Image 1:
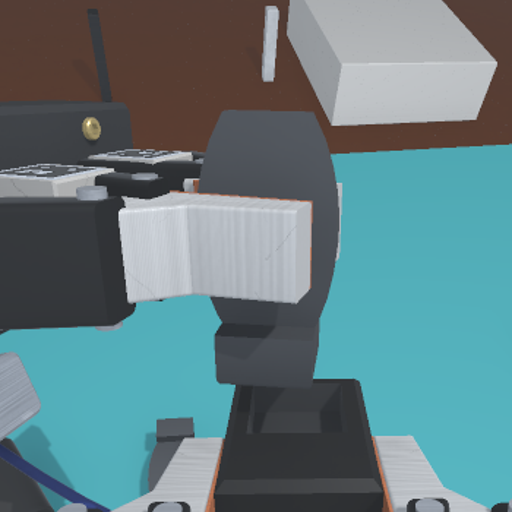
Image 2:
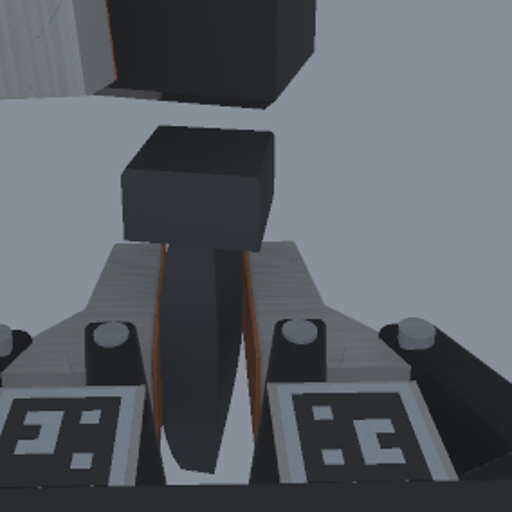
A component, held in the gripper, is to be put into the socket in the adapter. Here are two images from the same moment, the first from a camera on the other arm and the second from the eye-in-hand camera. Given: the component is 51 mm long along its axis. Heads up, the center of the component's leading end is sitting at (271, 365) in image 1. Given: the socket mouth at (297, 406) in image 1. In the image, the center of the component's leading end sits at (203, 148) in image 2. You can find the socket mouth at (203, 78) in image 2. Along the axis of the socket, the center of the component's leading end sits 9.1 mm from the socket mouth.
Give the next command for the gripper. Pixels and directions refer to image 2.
Twist the component 7° counterclockwise, as seen from its tail end. Move the component 5.8 mm away from the camera. Then push it straight in.
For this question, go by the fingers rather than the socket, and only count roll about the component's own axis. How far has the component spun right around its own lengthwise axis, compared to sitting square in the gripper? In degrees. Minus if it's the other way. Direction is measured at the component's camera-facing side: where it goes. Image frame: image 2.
-12
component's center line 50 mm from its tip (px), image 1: (268, 119)
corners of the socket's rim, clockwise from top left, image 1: (253, 383), (340, 383), (348, 432), (246, 433)
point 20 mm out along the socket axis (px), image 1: (296, 322)
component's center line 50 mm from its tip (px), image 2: (207, 427)
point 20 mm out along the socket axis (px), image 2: (204, 200)
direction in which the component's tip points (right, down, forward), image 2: [-0.01, -0.96, -0.29]
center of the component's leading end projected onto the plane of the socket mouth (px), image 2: (202, 88)
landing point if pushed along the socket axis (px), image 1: (272, 402)
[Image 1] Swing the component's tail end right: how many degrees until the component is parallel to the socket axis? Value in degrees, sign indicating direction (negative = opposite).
-1
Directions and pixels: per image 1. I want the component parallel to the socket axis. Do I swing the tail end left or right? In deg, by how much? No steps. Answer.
left, 1°
